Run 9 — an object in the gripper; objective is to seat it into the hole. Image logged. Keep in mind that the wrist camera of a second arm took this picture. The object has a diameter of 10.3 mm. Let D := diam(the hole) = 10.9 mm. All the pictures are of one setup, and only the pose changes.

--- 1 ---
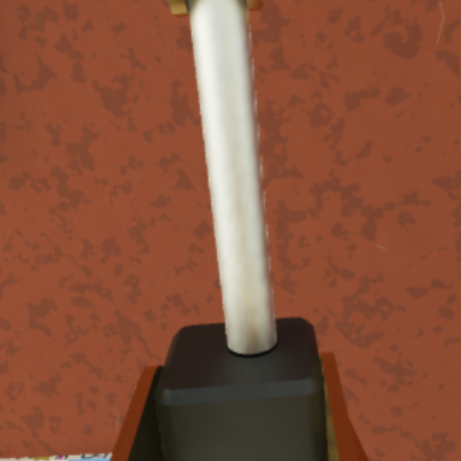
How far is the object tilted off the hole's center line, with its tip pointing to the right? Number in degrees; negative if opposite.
0
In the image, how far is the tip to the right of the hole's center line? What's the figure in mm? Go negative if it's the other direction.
0.0
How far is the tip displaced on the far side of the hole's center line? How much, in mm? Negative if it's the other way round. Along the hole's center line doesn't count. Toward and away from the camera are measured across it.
0.0
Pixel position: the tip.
(252, 341)
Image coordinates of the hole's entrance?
(252, 344)

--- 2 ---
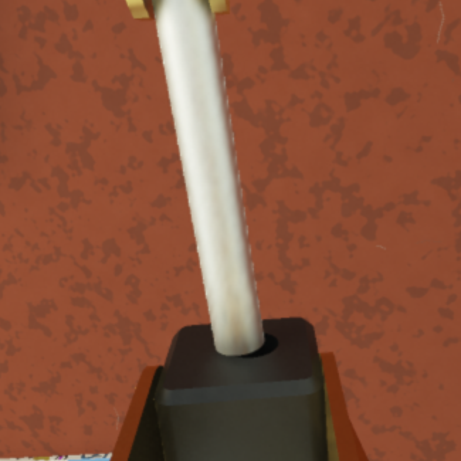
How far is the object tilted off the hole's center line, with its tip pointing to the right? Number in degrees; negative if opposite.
3
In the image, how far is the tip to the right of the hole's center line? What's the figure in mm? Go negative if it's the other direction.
-2.6
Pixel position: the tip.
(240, 342)
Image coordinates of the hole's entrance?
(252, 344)

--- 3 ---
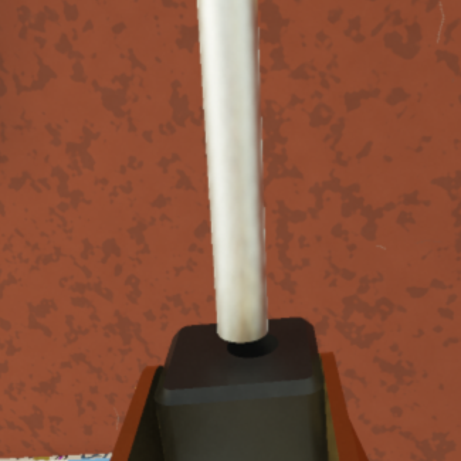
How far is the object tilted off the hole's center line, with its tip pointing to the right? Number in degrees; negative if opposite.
-3
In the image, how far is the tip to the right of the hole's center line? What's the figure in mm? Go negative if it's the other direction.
-1.7
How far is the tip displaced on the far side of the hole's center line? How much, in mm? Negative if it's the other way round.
-0.8
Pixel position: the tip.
(243, 330)
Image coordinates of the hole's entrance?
(252, 344)

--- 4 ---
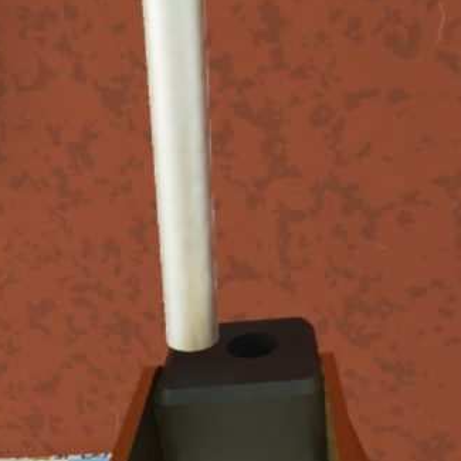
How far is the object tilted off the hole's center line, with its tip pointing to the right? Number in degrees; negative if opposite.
-4
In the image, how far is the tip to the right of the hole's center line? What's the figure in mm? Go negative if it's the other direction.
-11.8
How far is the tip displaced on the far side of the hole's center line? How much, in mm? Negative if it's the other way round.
-2.7
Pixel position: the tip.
(193, 338)
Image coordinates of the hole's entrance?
(252, 344)

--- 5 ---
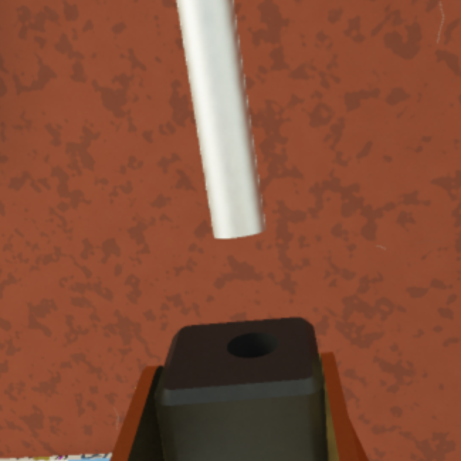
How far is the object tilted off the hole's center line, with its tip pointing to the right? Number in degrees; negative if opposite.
3
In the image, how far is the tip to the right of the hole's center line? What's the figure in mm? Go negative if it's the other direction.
-0.2
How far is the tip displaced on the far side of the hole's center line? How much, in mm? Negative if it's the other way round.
-0.1
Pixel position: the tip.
(240, 232)
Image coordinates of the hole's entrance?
(252, 344)

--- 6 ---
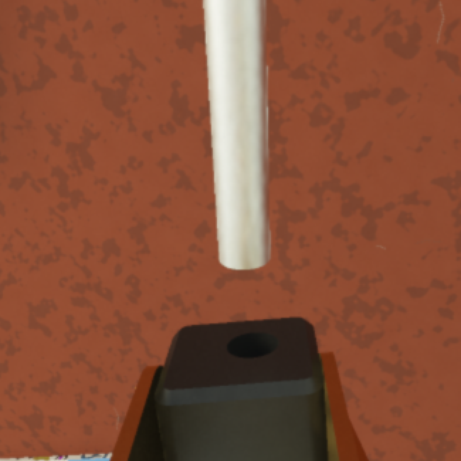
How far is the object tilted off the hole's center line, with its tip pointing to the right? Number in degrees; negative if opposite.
-3
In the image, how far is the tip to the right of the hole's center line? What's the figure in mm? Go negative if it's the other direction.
0.2
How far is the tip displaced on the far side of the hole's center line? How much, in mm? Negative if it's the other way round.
1.6
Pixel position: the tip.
(244, 257)
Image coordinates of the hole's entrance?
(252, 344)

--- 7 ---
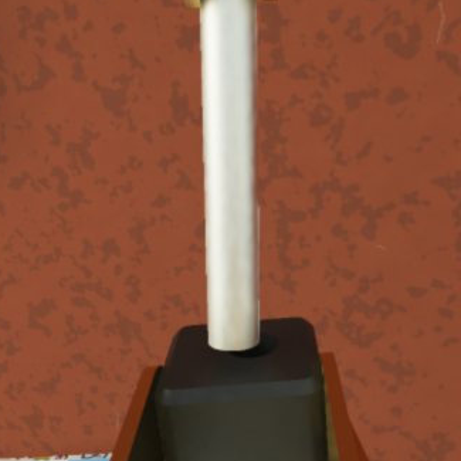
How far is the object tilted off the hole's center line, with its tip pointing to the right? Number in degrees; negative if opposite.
-5
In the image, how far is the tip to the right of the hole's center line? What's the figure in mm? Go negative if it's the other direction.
-3.7
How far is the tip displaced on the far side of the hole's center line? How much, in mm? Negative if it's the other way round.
-3.2
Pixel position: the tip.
(234, 341)
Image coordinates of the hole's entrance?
(252, 344)

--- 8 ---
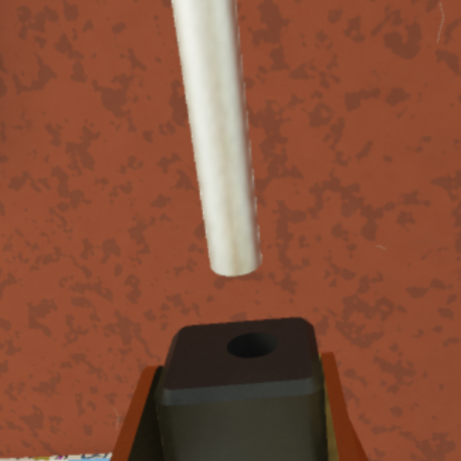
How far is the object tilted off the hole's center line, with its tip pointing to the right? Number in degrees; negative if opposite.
1
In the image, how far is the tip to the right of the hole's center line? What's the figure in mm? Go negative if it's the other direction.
-1.6
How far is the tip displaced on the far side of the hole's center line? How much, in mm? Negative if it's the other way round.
0.9
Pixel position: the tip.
(236, 262)
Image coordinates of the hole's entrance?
(252, 344)
